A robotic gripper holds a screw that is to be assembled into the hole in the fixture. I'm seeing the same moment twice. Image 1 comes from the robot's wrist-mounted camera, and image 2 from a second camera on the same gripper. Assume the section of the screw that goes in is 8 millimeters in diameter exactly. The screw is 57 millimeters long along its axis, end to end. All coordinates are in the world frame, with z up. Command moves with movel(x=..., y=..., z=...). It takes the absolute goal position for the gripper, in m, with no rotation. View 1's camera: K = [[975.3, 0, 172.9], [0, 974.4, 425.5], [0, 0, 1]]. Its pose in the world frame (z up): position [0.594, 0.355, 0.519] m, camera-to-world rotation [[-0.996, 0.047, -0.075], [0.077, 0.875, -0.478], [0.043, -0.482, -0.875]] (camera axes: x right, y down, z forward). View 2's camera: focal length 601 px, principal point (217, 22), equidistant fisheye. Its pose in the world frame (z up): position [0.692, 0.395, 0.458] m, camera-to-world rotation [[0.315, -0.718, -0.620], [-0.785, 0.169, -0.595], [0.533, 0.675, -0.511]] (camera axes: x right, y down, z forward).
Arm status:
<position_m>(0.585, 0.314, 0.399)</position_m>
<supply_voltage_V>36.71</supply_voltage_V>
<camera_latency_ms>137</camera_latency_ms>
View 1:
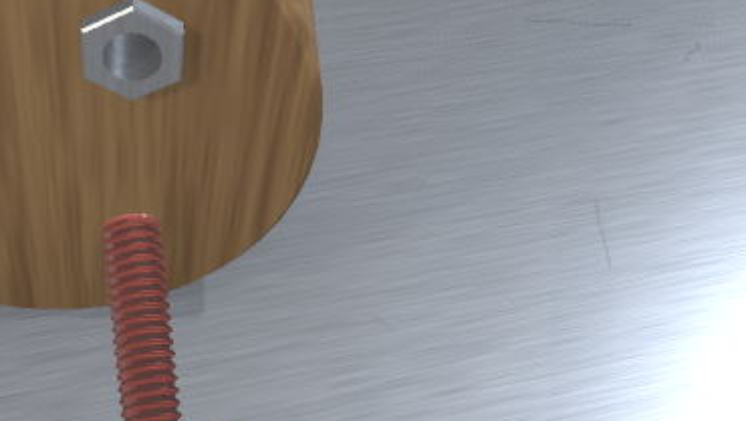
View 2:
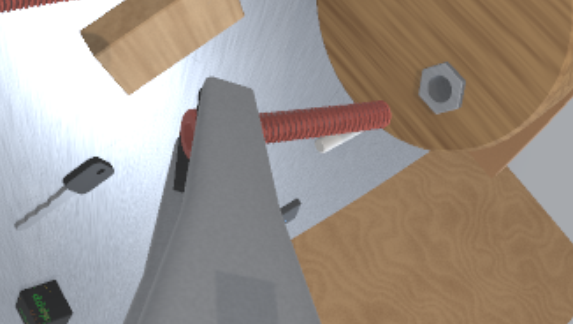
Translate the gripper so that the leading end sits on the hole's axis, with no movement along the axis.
movel(x=0.585, y=0.314, z=0.399)
